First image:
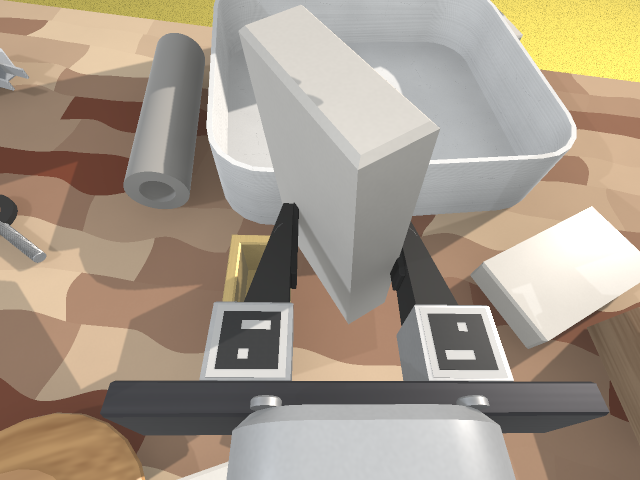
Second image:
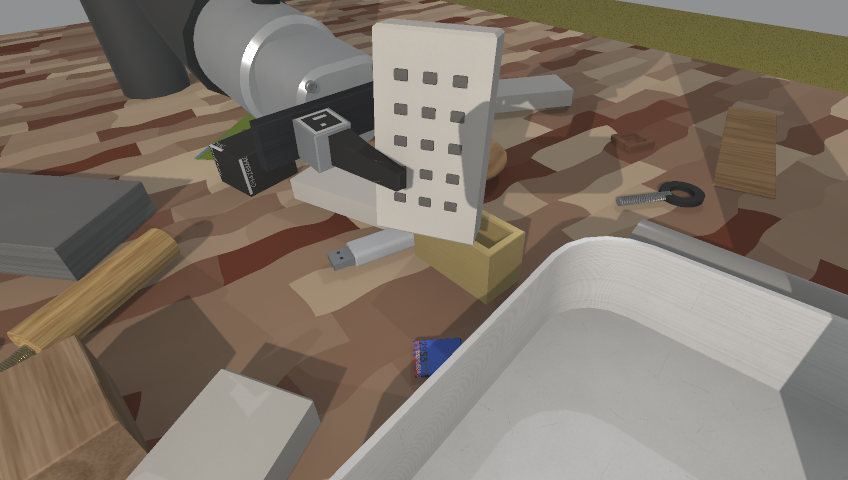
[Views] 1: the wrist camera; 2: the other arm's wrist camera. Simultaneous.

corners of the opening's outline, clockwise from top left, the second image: (424, 208), (447, 196), (512, 231), (488, 247)
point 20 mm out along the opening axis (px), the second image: (467, 185)

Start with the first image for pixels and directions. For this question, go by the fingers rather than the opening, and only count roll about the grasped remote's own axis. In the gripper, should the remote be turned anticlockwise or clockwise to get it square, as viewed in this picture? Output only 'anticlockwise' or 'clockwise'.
clockwise

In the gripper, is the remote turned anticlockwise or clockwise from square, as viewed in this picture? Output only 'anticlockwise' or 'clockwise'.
anticlockwise

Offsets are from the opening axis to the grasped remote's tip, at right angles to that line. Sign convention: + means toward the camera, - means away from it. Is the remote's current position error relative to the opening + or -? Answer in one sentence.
The error is -.

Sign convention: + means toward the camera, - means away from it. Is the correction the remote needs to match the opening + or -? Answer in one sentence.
The correction is +.
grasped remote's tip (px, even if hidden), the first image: (334, 266)
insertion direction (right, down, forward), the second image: [0.04, 0.78, 0.62]
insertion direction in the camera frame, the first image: [-0.06, 0.50, 0.86]
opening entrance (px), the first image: (256, 292)
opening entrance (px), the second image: (466, 219)
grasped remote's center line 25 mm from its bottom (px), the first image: (332, 232)

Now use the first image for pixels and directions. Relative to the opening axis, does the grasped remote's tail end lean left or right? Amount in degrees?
6.5° left

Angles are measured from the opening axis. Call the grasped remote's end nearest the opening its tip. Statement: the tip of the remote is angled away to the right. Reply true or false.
true
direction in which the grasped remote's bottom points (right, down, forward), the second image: [-0.04, 0.83, 0.55]
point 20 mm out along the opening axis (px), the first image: (250, 271)
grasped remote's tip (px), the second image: (428, 228)
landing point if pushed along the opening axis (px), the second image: (429, 252)

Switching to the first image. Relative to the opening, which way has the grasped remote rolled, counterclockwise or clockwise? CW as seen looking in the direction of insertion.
counterclockwise
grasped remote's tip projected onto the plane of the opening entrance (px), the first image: (331, 281)
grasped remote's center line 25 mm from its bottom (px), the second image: (431, 176)

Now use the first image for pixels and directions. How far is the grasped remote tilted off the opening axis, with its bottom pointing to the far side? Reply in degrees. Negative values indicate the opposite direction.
0.3

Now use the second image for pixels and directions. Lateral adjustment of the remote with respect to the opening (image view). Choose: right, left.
Right

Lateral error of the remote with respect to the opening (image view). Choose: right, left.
Left
